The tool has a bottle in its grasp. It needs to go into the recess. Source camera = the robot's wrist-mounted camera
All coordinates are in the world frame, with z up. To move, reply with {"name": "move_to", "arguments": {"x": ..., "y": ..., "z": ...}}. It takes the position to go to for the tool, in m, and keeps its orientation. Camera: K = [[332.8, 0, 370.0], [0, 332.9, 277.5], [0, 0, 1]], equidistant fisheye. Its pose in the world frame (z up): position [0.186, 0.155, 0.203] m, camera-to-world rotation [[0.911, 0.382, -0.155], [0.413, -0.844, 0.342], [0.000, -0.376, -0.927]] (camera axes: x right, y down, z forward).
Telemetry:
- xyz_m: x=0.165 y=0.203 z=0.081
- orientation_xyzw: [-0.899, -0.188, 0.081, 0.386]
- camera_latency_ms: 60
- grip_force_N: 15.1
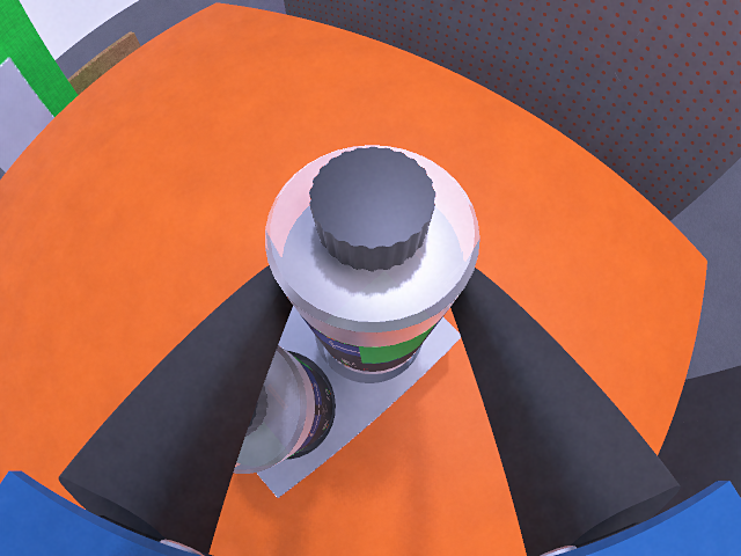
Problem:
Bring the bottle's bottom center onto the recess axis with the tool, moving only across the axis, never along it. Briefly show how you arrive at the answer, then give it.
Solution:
Now at x=0.165 y=0.203 z=0.081
Move by x=-0.001 y=0.000 z=0.000
x: 0.165 - 0.001 = 0.164
y: 0.203 + 0.000 = 0.203
z: 0.081 + 0.000 = 0.081
=> {"name": "move_to", "arguments": {"x": 0.164, "y": 0.203, "z": 0.081}}

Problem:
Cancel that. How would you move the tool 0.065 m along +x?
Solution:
{"name": "move_to", "arguments": {"x": 0.230, "y": 0.203, "z": 0.081}}
